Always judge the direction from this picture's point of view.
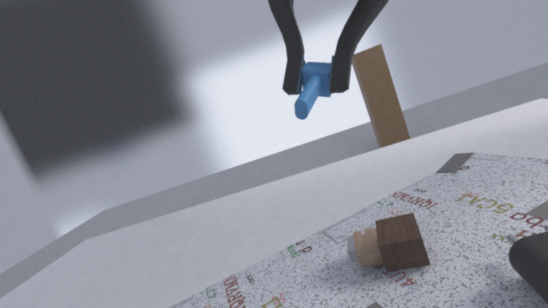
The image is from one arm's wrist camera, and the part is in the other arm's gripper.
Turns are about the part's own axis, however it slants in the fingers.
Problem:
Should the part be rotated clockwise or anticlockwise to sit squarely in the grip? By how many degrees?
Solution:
anticlockwise, 7.9 degrees
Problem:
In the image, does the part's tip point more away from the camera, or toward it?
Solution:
toward
